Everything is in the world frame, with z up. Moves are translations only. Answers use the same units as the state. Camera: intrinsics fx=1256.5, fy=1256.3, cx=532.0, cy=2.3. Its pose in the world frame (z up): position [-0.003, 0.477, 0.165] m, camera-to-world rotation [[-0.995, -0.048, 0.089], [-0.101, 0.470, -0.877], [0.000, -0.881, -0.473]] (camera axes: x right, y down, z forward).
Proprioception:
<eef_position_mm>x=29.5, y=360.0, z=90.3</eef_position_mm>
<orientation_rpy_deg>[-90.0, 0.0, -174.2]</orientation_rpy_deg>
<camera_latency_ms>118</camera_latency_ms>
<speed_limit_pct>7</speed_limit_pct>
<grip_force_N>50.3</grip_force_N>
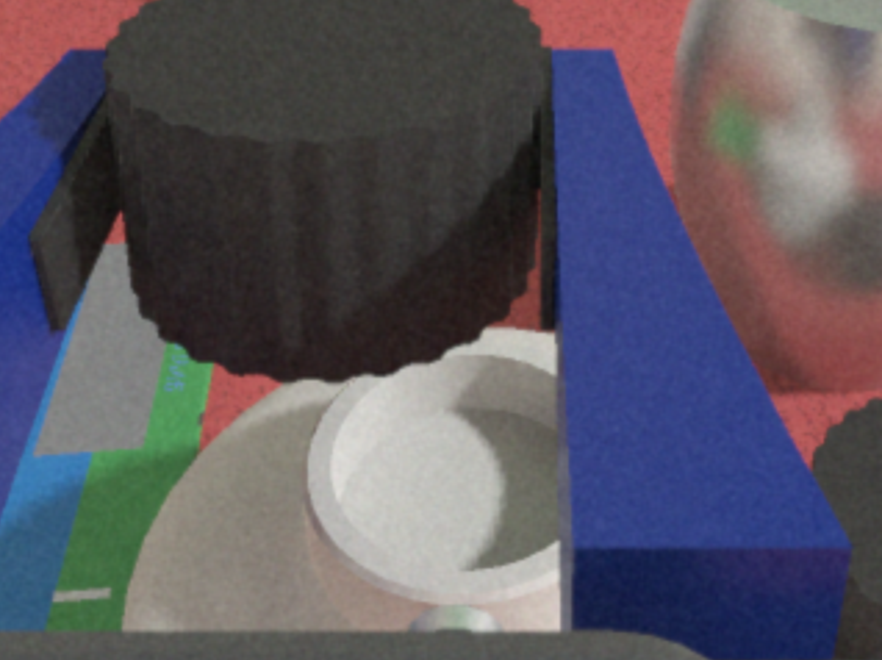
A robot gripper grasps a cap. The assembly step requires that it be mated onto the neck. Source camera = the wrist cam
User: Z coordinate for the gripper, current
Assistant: 90.3
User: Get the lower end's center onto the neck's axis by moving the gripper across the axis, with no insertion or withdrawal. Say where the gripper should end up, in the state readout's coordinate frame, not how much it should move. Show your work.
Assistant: Now at x=29.5, y=360.0, z=90.3
Move by x=-14.6, y=5.5, z=0.0
x: 29.5 - 14.6 = 14.9
y: 360.0 + 5.5 = 365.5
z: 90.3 + 0.0 = 90.3
Answer: x=14.9, y=365.5, z=90.3
